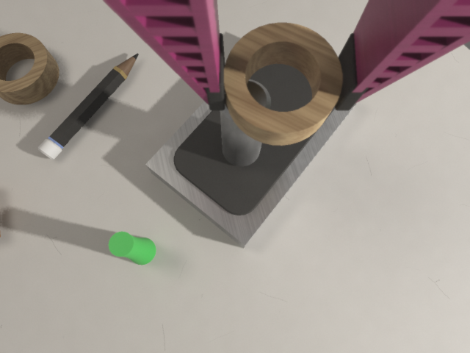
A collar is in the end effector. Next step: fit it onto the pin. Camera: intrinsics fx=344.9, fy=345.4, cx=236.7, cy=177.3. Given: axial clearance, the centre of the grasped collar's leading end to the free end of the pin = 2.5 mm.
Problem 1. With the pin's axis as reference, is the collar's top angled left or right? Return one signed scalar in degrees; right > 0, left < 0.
-1

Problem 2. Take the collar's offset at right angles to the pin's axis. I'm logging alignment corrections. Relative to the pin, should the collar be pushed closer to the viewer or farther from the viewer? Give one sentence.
It should be pushed closer to the viewer.

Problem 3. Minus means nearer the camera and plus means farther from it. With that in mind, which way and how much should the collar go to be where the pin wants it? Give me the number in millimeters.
-2.9 mm

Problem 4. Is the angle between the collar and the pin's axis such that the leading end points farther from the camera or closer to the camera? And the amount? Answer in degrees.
6° farther

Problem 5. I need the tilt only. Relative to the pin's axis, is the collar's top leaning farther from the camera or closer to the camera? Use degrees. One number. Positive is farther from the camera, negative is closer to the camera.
-6
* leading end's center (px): [278, 94]
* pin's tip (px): [245, 99]
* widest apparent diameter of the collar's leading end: 105 px
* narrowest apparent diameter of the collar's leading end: 98 px
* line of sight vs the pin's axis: 29°
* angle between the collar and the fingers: 1°
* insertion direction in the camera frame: [-0.02, 0.28, 0.96]
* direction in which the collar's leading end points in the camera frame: [0.02, 0.18, 0.98]
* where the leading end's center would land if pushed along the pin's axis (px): [277, 97]
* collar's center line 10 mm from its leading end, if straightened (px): [282, 80]
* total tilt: 6°
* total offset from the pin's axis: 13.1 mm
